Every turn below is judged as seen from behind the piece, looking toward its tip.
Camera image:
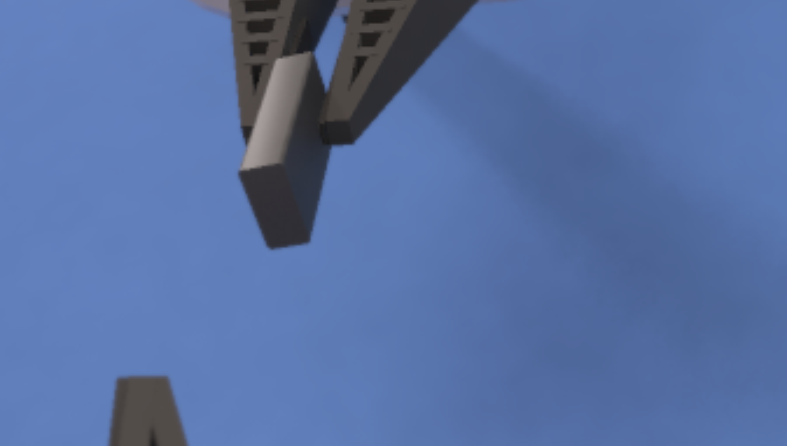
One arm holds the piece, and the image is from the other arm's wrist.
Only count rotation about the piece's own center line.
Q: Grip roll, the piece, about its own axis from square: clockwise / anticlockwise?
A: clockwise
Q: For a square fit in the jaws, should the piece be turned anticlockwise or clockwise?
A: anticlockwise
